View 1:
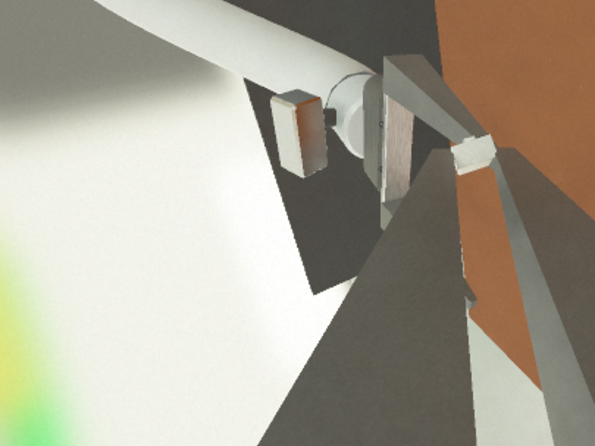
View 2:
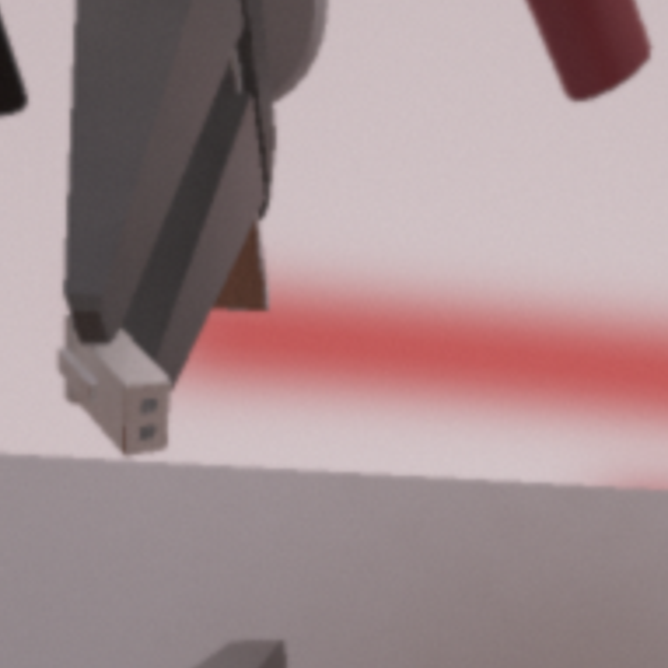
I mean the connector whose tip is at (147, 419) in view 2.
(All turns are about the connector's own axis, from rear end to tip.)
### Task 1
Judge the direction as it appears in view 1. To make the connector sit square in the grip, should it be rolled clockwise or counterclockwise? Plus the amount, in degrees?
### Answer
Clockwise, 17°

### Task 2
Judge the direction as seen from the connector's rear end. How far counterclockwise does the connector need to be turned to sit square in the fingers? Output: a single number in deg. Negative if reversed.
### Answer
-17

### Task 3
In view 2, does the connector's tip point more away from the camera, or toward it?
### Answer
Toward

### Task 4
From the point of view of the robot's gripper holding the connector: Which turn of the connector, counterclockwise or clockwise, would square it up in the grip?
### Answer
Clockwise
